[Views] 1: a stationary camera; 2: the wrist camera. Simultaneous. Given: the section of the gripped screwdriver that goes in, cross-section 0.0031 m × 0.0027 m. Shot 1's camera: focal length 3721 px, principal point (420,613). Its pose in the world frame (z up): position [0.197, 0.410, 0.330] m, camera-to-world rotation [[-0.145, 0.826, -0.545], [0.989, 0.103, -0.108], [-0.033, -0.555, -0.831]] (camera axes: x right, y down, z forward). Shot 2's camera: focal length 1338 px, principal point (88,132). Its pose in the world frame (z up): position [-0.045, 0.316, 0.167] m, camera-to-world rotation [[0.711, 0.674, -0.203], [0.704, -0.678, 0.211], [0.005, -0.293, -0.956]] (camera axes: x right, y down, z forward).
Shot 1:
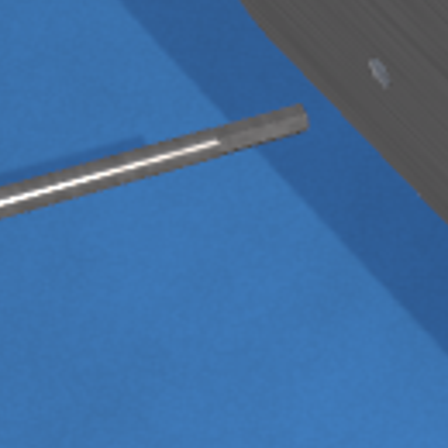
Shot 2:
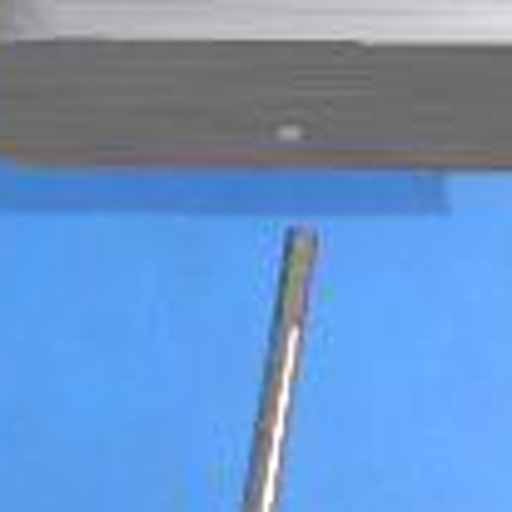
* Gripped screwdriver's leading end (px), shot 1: (304,117)
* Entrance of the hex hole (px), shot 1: (379,72)
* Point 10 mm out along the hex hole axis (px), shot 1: (300,116)
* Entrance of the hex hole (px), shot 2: (293,132)
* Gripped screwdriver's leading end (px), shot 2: (302,230)
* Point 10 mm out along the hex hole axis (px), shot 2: (297,233)
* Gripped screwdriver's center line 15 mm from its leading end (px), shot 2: (278,383)
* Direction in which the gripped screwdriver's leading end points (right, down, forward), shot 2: [0.21, -0.90, 0.38]
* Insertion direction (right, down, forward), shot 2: [0.01, -0.96, 0.29]
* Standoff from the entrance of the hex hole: 9.8 mm
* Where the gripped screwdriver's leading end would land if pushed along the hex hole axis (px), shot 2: (299,132)
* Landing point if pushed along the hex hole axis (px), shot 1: (382,73)
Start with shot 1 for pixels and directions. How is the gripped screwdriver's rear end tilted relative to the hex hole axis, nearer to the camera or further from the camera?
Further
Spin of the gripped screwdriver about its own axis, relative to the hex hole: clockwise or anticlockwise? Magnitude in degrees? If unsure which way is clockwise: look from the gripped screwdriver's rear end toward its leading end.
Hard to tell from this view: somewhere between 21° clockwise and 28° anticlockwise. A closer look or another angle would help.
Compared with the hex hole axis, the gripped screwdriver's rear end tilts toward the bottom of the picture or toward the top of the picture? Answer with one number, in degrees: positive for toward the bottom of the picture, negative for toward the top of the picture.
-13
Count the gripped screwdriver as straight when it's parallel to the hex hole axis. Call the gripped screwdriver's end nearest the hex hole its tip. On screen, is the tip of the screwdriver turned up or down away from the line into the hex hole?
down
